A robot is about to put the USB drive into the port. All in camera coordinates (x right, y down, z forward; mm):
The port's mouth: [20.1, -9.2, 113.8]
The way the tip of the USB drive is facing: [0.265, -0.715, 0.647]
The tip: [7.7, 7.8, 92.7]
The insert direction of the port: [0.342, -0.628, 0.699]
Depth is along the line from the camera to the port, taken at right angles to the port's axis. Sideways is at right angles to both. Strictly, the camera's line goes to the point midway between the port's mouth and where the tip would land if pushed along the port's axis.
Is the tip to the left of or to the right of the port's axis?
left
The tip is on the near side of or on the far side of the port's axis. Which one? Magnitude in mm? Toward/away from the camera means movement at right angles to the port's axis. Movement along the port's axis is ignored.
near side, 1 mm
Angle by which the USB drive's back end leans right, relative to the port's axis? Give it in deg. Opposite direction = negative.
6
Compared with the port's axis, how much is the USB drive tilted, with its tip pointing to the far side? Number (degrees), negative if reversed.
-5
